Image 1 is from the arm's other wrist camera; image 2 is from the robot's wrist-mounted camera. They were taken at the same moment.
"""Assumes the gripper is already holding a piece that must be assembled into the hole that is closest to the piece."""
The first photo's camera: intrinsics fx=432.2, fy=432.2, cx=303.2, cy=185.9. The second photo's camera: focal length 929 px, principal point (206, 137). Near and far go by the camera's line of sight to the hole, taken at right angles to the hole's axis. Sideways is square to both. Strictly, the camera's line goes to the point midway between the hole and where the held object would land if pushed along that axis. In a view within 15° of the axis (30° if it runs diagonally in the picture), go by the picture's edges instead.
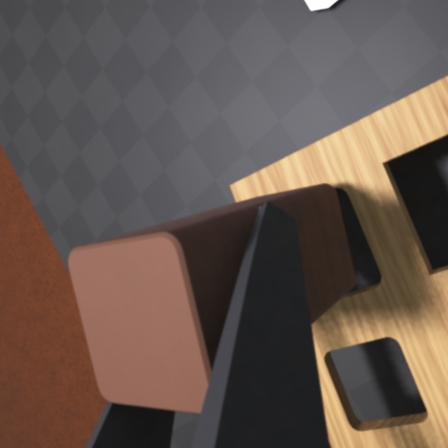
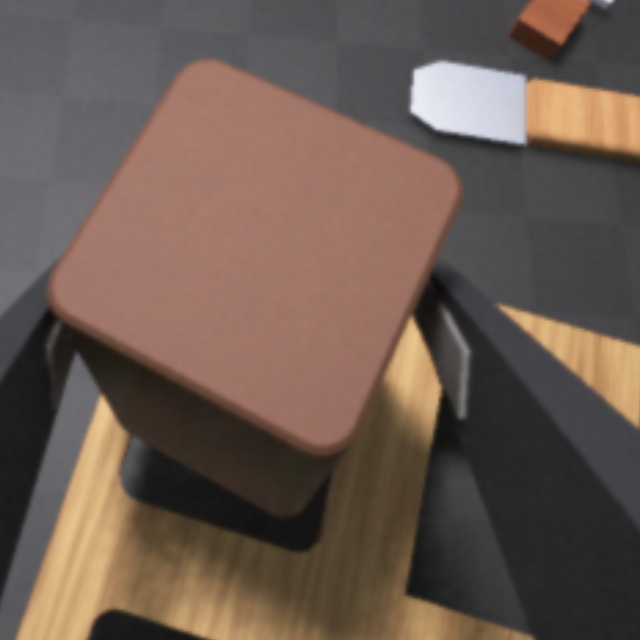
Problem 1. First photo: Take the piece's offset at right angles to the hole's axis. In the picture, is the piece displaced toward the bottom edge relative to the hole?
No
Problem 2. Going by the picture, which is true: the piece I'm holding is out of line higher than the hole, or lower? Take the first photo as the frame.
higher
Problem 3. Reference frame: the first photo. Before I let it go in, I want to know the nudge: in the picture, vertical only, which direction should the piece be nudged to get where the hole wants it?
Down
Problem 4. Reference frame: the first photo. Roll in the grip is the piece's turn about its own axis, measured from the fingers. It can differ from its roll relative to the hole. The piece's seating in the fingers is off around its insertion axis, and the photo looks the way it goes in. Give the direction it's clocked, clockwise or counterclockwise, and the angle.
clockwise, 27°
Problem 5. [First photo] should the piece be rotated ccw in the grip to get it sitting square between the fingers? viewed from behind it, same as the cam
yes
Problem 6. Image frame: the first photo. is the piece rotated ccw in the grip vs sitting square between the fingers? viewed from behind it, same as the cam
no
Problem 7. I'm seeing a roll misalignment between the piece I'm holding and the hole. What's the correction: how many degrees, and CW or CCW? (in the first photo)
12° CCW
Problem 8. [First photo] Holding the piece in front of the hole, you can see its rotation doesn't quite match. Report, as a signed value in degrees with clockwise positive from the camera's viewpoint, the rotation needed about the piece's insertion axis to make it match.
-12 degrees
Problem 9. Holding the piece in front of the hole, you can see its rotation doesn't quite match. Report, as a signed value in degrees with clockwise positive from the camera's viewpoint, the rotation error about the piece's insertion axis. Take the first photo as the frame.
+12 degrees
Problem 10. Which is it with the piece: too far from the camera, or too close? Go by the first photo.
Too far from the camera, 1.2 mm.
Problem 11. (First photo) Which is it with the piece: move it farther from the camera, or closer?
Move it closer to the camera, 1.2 mm.
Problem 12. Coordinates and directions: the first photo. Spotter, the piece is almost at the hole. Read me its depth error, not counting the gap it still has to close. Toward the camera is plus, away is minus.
-1.2 mm
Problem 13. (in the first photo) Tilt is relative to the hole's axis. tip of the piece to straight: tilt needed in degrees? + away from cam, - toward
+4°
